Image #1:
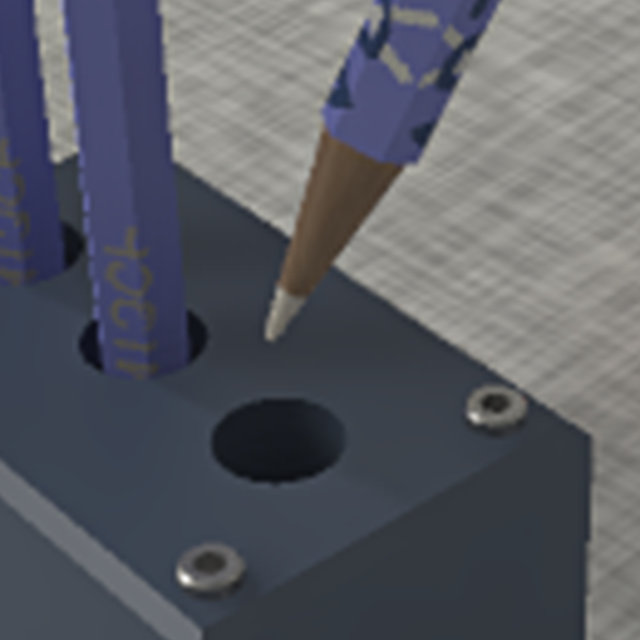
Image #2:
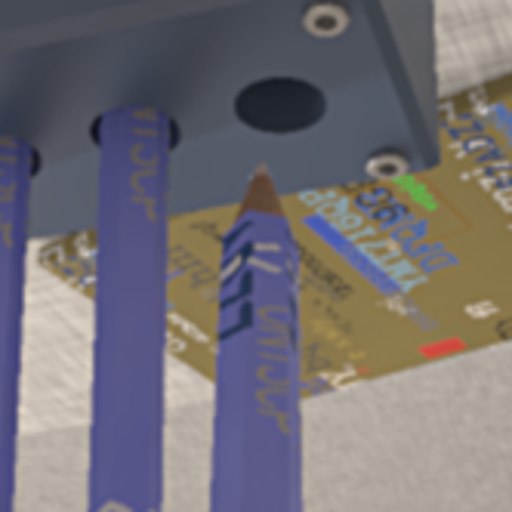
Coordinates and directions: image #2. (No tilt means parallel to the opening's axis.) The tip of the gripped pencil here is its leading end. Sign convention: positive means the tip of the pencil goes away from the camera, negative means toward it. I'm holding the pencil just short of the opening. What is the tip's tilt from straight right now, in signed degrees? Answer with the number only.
29
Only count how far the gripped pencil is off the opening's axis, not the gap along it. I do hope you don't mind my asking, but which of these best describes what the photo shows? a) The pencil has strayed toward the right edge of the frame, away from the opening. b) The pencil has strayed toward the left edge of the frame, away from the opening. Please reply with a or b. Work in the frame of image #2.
b
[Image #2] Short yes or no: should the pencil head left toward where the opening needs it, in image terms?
No
